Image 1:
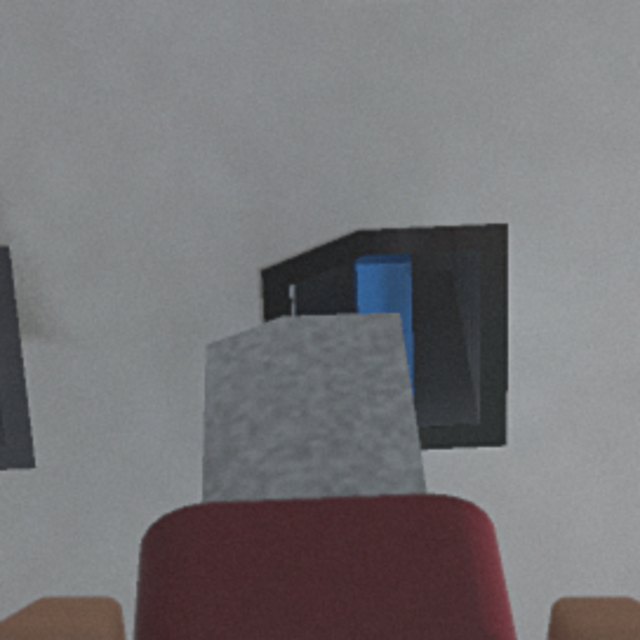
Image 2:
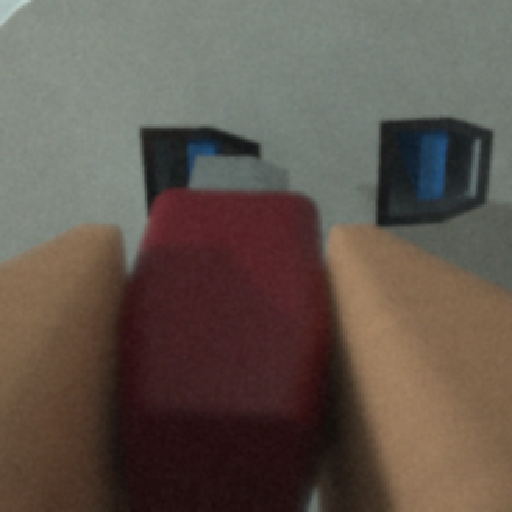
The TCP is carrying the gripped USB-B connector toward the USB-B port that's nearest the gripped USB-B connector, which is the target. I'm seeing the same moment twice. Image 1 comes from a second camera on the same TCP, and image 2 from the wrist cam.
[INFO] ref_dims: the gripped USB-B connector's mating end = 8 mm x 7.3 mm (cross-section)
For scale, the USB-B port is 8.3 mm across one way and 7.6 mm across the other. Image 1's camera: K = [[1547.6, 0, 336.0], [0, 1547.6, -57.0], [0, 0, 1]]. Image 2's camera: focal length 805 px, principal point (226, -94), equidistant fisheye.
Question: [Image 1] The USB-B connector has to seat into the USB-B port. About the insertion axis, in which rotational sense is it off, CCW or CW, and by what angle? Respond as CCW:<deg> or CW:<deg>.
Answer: CW:2
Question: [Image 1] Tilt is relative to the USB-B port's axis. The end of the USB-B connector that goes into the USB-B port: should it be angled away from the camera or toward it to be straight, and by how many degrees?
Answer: Away from the camera, 5°
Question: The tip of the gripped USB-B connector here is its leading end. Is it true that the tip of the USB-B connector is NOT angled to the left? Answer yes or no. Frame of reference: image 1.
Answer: no
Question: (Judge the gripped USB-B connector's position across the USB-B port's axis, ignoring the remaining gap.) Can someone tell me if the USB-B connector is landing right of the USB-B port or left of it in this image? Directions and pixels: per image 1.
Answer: It's landing left of it.
